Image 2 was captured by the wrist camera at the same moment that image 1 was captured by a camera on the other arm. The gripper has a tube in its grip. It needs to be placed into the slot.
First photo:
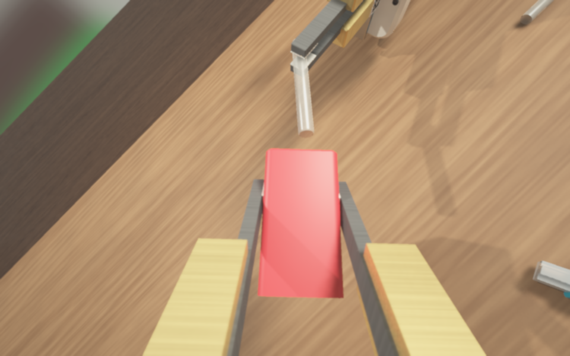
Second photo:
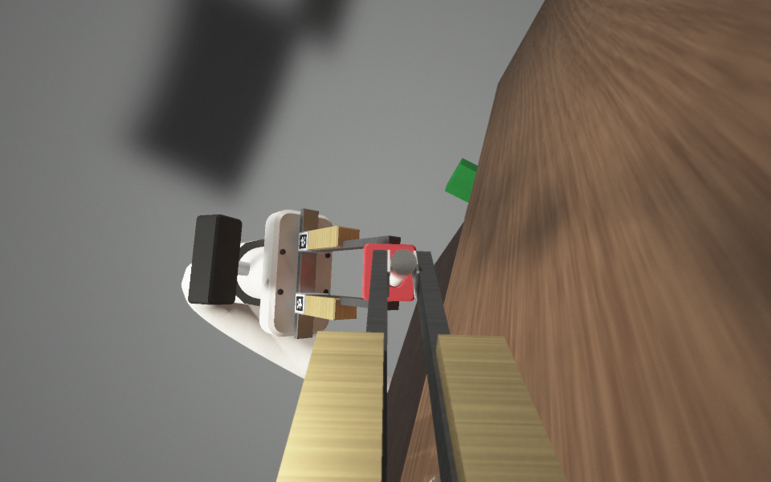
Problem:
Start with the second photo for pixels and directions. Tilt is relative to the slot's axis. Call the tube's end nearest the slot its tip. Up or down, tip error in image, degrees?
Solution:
Down 4.0°
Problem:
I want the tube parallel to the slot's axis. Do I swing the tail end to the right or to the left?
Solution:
left
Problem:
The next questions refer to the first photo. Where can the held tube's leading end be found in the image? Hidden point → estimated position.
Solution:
(306, 134)
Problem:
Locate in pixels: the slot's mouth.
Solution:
(305, 164)
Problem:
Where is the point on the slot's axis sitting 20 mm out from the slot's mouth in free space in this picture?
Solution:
(305, 132)
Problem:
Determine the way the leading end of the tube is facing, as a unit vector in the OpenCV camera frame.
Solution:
[0.04, 0.93, -0.37]
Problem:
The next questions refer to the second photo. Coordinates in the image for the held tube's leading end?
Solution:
(395, 278)
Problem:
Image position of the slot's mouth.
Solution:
(395, 278)
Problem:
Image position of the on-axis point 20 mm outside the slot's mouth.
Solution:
(395, 277)
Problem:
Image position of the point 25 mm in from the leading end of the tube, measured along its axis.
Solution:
(397, 274)
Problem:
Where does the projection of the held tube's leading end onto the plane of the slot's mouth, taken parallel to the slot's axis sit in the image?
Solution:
(395, 278)
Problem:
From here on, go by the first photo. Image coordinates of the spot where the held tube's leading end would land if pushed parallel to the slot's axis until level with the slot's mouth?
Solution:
(306, 164)
